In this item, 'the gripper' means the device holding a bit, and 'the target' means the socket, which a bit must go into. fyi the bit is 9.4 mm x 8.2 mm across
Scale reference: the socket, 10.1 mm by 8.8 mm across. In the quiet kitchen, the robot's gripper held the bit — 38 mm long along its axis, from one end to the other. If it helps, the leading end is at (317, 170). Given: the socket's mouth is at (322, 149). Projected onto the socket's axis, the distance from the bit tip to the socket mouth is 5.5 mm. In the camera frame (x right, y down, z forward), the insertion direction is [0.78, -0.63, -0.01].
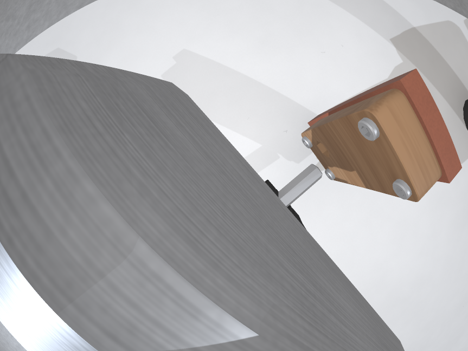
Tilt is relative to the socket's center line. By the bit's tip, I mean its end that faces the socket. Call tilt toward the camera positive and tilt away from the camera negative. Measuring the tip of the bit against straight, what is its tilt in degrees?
-5°

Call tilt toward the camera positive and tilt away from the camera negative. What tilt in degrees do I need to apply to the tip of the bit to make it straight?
+5°

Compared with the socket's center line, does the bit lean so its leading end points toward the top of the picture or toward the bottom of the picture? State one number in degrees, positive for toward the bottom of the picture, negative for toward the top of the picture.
-1

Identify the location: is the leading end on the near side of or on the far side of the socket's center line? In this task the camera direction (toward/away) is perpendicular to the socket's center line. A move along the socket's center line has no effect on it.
far side

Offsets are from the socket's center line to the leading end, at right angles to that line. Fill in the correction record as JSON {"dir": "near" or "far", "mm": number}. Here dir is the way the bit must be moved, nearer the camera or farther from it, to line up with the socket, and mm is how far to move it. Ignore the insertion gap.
{"dir": "near", "mm": 13.3}

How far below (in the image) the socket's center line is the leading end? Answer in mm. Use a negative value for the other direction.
6.5
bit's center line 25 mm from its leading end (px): (281, 200)
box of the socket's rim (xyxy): [316, 141, 329, 157]
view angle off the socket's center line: 72 degrees
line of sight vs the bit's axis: 72 degrees
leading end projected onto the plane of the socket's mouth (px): (325, 163)
